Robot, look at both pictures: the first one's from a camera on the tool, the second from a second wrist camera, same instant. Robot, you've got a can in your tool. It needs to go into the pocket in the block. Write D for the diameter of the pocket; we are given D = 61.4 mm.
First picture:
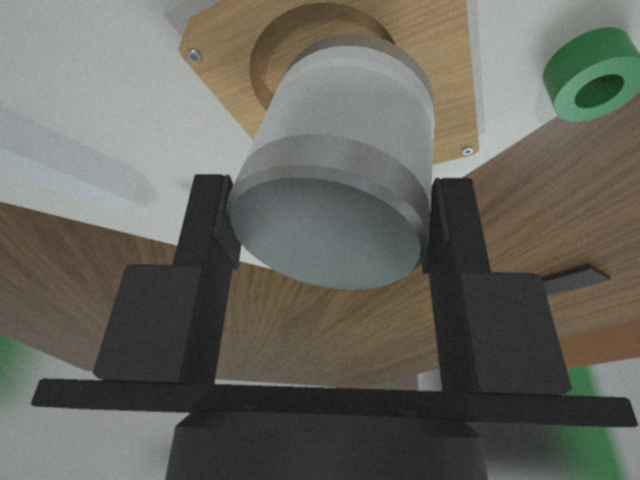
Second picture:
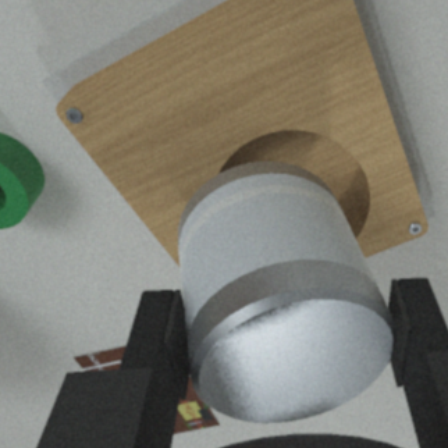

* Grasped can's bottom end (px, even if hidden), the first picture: (354, 110)
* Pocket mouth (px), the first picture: (325, 82)
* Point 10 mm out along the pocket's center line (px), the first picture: (324, 99)
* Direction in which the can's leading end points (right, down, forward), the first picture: [0.20, -0.82, 0.54]
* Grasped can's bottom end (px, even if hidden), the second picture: (261, 231)
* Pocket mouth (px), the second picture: (292, 207)
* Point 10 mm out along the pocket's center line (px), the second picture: (293, 220)
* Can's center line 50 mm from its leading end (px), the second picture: (289, 334)
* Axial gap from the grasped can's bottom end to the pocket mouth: 16.3 mm
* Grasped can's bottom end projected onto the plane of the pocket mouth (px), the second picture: (261, 208)
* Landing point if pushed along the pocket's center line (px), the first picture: (354, 82)

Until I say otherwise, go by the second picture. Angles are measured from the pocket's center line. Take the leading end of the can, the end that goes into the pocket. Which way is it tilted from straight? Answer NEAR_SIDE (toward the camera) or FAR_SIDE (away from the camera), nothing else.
NEAR_SIDE

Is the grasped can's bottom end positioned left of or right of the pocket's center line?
Left

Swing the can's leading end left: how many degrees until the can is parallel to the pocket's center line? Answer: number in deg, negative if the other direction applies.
-10

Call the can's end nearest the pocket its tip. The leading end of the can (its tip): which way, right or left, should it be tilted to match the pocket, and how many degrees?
Right, 10°
